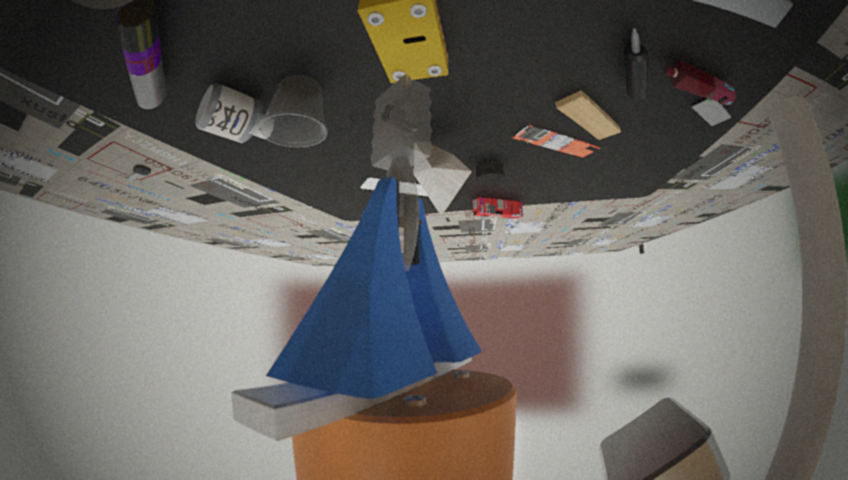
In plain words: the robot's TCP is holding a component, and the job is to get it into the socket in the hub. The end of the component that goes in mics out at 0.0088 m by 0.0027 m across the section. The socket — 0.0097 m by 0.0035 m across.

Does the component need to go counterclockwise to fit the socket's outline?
No
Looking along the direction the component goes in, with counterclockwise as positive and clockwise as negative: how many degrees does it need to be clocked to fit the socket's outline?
-39°
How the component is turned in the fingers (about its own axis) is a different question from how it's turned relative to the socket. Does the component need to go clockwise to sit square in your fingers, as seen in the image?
Yes
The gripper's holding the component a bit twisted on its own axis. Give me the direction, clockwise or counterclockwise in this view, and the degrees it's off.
Counterclockwise, 26°
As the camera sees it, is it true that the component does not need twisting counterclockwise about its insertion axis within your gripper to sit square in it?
Yes
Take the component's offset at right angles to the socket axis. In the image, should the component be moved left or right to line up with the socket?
Right
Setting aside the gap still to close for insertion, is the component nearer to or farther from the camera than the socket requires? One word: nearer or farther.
farther
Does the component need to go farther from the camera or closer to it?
Closer to the camera, by 2.7 mm.
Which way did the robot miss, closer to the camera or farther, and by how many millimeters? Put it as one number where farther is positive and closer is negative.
+2.7 mm
